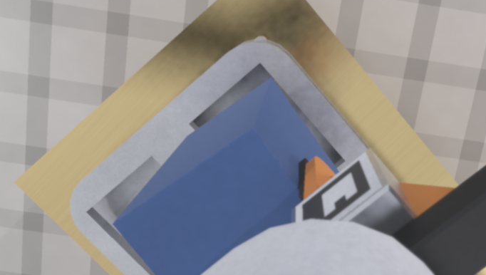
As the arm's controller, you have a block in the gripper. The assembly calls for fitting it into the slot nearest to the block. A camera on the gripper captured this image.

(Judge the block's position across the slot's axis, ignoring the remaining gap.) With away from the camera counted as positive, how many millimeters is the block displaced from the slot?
2 mm
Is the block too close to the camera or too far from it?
Too far
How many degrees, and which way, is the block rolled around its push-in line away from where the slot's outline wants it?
5° clockwise.
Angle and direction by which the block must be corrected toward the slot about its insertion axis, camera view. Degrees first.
5° counterclockwise
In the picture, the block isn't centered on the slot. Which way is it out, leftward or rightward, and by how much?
Rightward, 3 mm
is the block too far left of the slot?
no
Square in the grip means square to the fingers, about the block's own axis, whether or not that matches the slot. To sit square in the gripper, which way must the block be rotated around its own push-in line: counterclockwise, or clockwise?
It must be rotated counterclockwise, by 5 degrees.
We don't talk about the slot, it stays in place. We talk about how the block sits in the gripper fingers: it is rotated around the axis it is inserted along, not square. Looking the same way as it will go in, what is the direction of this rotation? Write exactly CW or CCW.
CW
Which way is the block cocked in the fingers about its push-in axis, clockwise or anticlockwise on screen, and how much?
clockwise, 5°
